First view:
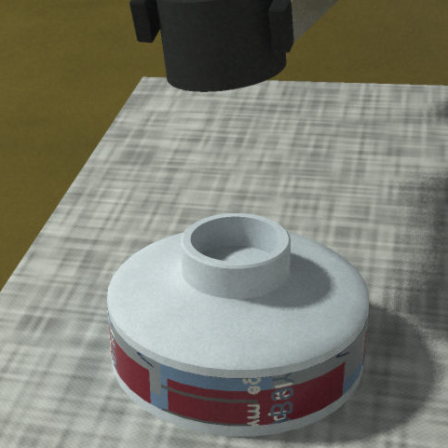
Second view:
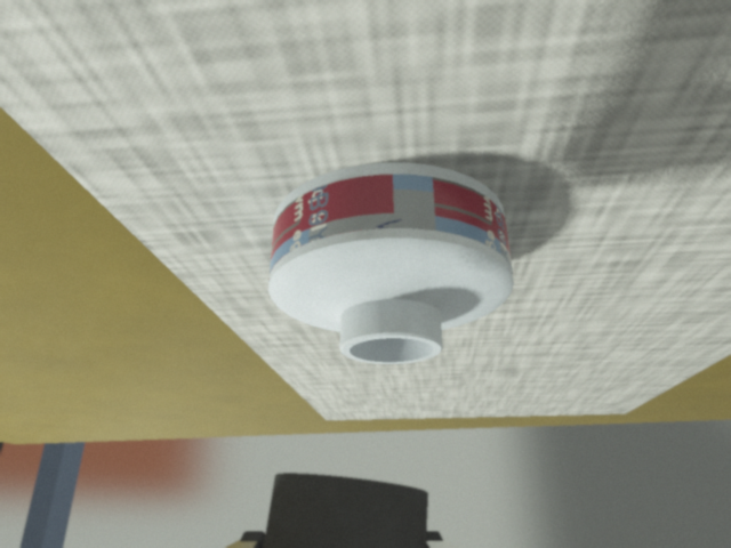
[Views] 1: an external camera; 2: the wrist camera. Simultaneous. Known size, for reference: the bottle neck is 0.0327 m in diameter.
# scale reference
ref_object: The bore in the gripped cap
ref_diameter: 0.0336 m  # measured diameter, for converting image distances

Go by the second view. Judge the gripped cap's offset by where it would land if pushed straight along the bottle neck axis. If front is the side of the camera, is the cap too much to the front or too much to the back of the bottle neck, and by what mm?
Too much to the front, 29.7 mm.
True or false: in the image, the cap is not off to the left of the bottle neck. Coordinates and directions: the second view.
False
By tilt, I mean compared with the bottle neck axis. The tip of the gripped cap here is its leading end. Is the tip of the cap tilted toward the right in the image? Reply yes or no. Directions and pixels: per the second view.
yes
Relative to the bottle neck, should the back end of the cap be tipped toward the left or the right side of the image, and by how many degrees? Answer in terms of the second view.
Toward the right side, 6 degrees
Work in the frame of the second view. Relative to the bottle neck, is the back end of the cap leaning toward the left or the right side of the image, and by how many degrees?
Toward the left side, 6 degrees
